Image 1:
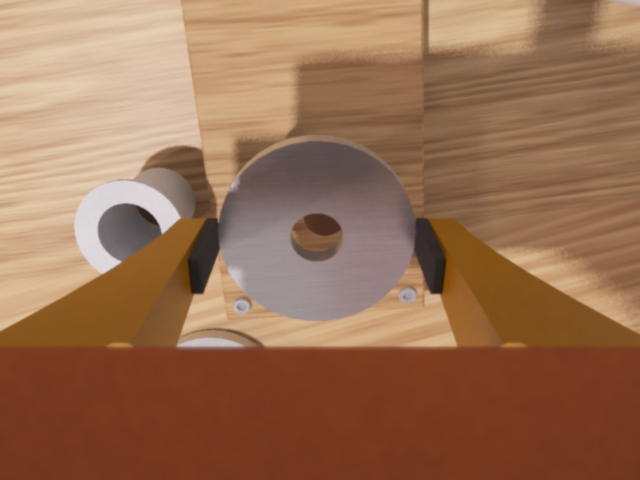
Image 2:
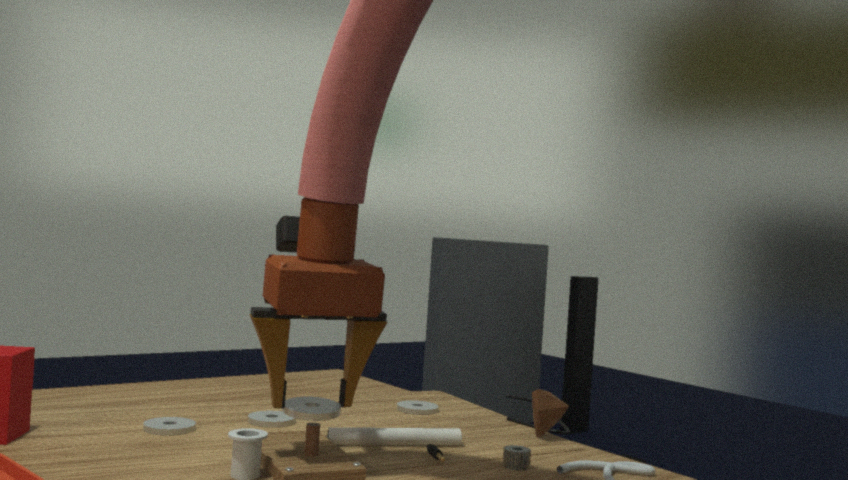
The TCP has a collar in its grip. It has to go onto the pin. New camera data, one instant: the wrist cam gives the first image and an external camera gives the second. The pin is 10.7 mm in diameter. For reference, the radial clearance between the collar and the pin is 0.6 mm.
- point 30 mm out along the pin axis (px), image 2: (316, 384)
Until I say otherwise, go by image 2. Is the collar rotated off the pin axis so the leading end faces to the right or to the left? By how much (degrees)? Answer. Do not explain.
1° left
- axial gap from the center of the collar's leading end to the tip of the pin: 9.6 mm
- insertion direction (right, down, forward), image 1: [0.00, -0.35, 0.94]
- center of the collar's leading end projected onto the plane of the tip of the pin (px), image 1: (316, 215)
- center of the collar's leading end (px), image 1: (316, 228)
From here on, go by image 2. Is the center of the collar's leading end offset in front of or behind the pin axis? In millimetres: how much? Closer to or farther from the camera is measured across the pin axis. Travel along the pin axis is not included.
0.5 mm in front
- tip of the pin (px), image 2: (313, 424)
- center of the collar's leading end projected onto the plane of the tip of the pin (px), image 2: (310, 424)
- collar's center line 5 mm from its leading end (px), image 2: (312, 405)
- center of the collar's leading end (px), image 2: (311, 411)
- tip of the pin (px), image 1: (324, 215)
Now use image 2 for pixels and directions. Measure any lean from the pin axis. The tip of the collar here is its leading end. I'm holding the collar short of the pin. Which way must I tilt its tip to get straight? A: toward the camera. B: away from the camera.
A
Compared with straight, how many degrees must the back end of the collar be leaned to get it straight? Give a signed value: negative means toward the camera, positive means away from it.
+4°
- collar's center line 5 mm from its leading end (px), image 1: (316, 237)
